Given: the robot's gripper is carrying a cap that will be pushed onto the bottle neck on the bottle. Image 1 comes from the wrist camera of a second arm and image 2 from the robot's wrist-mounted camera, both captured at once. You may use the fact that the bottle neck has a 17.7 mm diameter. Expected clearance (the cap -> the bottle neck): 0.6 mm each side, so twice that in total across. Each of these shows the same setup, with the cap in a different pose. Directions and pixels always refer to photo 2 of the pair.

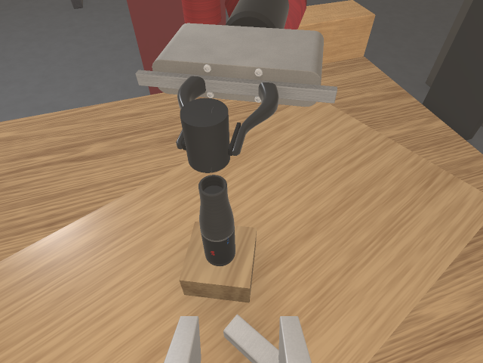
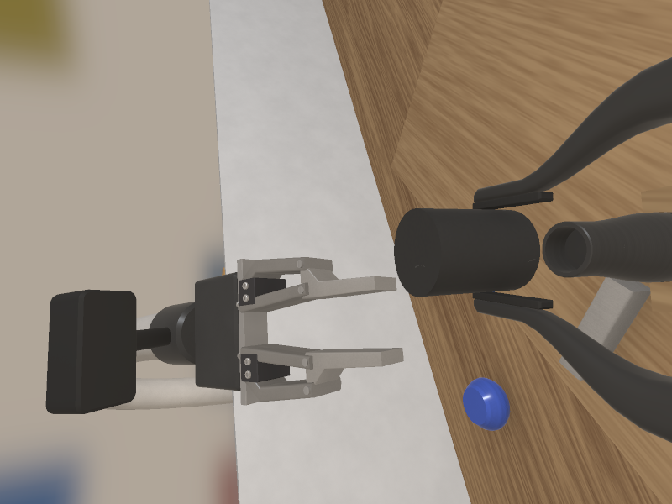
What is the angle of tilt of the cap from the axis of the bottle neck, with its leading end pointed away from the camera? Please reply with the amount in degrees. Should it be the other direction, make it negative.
0

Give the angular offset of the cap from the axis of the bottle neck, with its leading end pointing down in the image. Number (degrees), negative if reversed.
0

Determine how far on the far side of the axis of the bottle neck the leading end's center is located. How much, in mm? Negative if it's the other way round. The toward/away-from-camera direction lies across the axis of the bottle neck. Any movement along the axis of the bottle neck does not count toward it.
0

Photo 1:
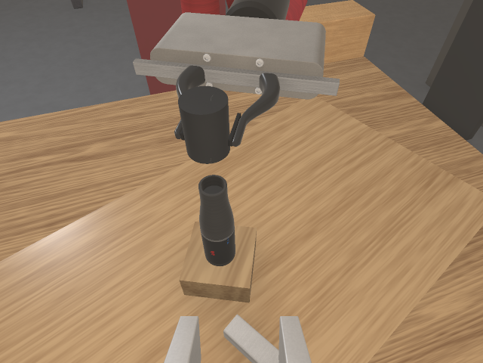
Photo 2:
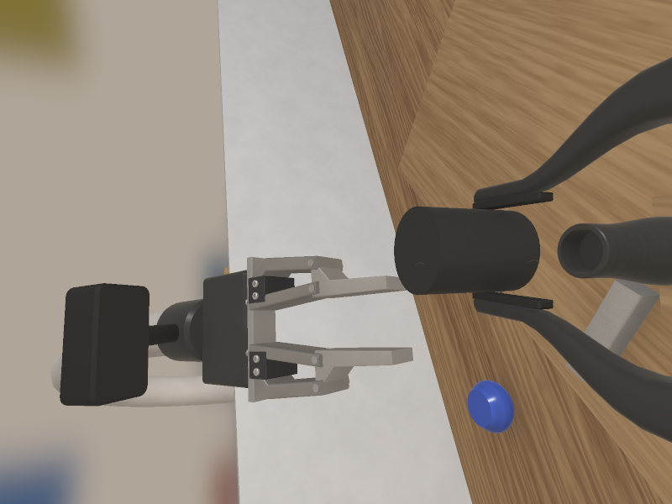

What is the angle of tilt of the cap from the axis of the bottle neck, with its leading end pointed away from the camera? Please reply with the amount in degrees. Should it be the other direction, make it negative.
0

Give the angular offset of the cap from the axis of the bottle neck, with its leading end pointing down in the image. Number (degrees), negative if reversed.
0

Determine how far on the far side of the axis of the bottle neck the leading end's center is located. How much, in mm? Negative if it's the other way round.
0
